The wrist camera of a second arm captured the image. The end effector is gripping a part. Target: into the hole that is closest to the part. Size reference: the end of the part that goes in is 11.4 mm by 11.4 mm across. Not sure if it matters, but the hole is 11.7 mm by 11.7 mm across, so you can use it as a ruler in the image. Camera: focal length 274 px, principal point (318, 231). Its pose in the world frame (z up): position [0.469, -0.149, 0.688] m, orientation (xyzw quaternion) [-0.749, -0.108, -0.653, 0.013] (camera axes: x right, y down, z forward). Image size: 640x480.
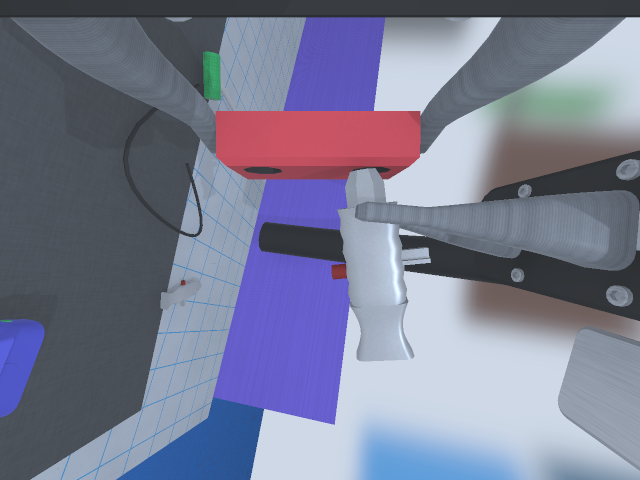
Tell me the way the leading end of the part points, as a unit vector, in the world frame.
[-0.29, 0.93, -0.24]
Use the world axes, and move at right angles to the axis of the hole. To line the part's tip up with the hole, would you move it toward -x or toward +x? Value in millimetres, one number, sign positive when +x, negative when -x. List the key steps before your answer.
Move to the right ≈ 2.6 mm, along [-0.05, 0.11, 0.99]
Move away from the viewer ≈ 10.3 mm, along [0.98, 0.22, 0.02]
x: 2.6 × -0.05 + 10.3 × 0.98 = 10.0 mm
=> +10.0
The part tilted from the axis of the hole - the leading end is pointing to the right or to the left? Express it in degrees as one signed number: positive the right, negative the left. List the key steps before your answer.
Leading end at (362, 170)
50 mm back along its center line: (381, 327)
If it were straight, that would be at (361, 333)
The difference has a component of 20.1 px to the right
At about 3.25 px/mm, that's 20.1 / 3.25 = 6.2 mm
Its back end leans asin(6.2 / 50) = 7° that way, so its leading end points to the left
=> -7
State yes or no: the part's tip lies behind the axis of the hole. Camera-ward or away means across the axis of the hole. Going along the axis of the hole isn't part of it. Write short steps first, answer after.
Leading end at (362, 170), hole at (370, 170)
Gap along the axis ≈ 1.8 mm
Pushed straight in, it lands at (362, 164)
Its miss has a component of 6.3 px toward the viewer
Scale that way ≈ 0.61 px/mm
Offset = 6.3 / 0.61 = 10.3 mm
=> no
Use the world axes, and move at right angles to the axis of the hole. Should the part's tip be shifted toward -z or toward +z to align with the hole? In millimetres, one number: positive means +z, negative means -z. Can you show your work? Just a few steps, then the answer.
Move to the right ≈ 2.6 mm, along [-0.05, 0.11, 0.99]
Move away from the viewer ≈ 10.3 mm, along [0.98, 0.22, 0.02]
z: 2.6 × 0.99 + 10.3 × 0.02 = 2.8 mm
=> +2.8
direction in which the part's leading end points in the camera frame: [-0.14, -0.99, -0.10]
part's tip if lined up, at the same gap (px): (370, 176)
